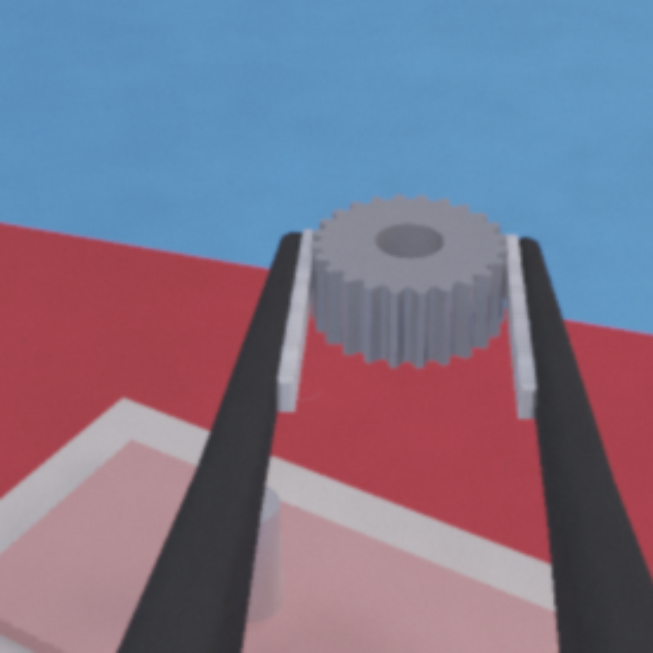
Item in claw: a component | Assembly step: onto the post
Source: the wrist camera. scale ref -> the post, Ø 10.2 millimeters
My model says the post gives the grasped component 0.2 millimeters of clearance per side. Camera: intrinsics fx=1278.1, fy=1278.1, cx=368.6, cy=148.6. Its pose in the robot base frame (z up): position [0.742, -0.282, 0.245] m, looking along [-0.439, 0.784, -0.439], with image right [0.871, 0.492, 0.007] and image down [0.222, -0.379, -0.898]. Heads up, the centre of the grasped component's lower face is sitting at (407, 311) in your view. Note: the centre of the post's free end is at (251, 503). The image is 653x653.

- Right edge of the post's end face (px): (280, 502)
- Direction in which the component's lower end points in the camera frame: [-0.01, 0.90, 0.44]
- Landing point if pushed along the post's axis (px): (402, 523)
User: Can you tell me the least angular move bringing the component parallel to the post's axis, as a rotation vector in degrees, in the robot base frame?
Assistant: [0, 0, 0]
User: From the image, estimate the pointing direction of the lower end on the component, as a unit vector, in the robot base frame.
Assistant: [0.00, 0.00, -1.00]
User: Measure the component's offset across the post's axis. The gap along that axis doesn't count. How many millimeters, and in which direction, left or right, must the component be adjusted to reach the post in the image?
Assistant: 26.4 mm, left
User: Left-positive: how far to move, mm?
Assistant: 26.4 mm
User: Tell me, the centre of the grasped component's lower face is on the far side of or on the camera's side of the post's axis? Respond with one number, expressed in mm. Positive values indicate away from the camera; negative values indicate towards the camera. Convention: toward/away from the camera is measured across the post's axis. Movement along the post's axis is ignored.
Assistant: -5.9
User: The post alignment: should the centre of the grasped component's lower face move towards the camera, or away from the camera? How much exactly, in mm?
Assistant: Away, 5.9 mm
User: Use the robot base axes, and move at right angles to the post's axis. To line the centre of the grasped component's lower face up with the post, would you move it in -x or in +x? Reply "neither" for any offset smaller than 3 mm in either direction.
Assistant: -x
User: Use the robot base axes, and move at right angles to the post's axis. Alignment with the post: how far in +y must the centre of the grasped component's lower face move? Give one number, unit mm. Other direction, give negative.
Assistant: -8.8
